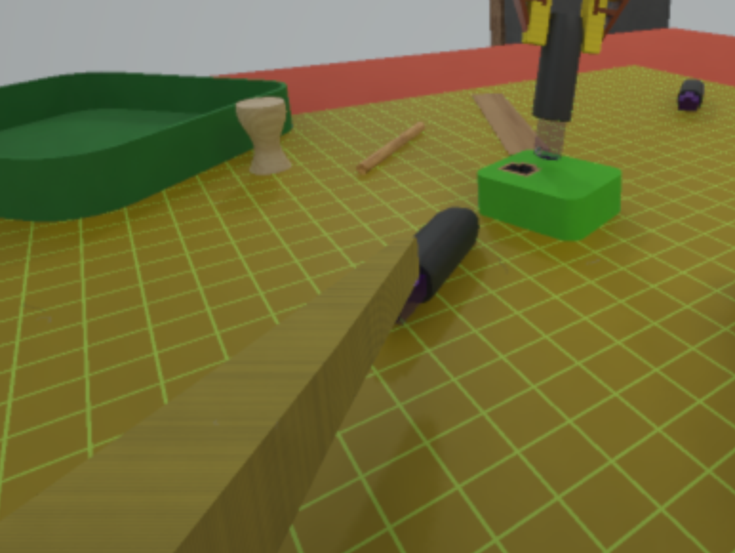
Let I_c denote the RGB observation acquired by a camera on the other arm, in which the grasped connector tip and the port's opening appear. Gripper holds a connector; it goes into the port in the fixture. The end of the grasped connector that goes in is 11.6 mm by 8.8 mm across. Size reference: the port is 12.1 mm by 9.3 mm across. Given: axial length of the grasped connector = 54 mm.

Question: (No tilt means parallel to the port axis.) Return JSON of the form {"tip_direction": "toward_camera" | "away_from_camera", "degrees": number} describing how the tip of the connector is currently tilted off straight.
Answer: {"tip_direction": "toward_camera", "degrees": 11}
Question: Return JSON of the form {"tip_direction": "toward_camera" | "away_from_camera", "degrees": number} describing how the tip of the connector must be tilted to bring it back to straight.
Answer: {"tip_direction": "away_from_camera", "degrees": 11}
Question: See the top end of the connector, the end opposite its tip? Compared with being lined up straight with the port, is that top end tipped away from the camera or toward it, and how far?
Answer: Away from the camera, 11 degrees.
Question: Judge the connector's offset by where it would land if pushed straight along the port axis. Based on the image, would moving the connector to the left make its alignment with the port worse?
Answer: No
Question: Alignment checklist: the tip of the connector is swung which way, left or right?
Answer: left
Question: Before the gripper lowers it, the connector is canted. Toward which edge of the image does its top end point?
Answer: Right
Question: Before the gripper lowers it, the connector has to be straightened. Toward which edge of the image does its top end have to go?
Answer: Left
